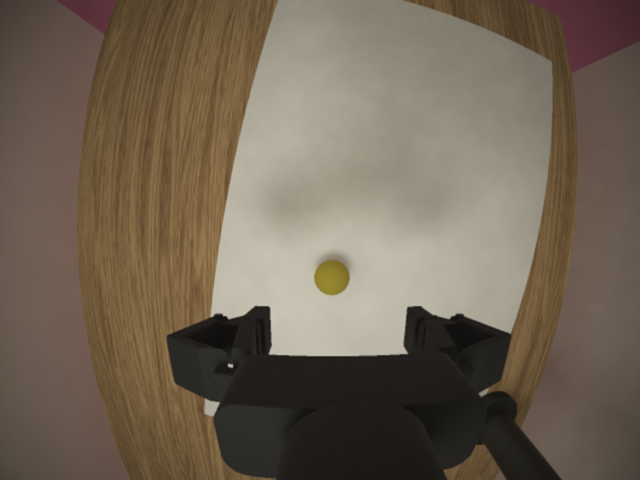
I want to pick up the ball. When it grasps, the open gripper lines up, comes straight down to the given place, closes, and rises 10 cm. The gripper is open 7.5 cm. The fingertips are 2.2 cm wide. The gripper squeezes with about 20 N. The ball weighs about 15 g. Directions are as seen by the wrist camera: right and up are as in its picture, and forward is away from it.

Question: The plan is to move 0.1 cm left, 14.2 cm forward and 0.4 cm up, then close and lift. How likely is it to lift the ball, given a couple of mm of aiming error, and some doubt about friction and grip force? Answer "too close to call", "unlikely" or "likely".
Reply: too close to call

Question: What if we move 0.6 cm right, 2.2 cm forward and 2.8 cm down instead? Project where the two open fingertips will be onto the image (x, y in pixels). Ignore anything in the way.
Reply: (287, 359) and (402, 358)

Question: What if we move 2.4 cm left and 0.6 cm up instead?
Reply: (229, 314) and (364, 317)

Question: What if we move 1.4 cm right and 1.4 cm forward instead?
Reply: (297, 320) and (419, 319)

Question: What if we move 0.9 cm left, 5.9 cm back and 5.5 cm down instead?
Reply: (238, 472) and (407, 473)
